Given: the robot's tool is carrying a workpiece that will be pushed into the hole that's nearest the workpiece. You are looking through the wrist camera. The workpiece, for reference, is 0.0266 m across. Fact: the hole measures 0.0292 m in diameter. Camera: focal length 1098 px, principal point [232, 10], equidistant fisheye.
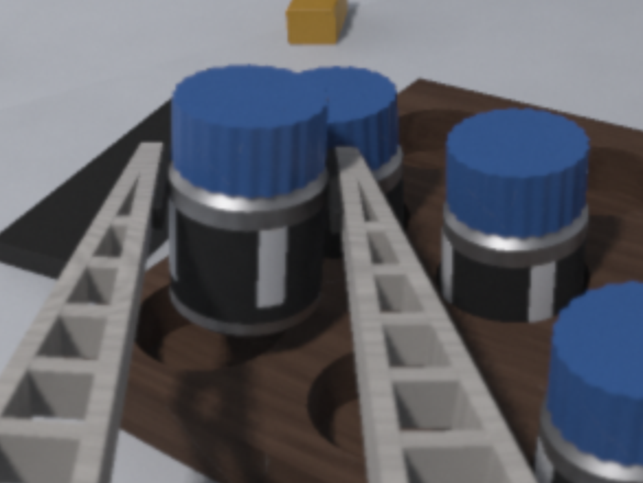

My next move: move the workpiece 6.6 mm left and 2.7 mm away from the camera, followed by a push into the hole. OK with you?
Not yet. Tilt the workpiece's tail end 6° left, pivoting on its bottom. Then make that move, and push it straight in.
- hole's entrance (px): [210, 318]
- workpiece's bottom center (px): [245, 299]
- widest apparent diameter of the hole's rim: 160 px
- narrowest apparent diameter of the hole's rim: 95 px
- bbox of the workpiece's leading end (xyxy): [181, 265, 308, 337]
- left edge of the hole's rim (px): [130, 327]
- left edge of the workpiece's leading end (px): [181, 301]
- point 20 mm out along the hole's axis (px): [198, 227]
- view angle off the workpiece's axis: 55°
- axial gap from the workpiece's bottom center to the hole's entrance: 5.4 mm
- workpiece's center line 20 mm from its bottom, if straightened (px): [235, 204]
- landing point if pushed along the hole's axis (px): [247, 323]
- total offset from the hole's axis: 7.1 mm
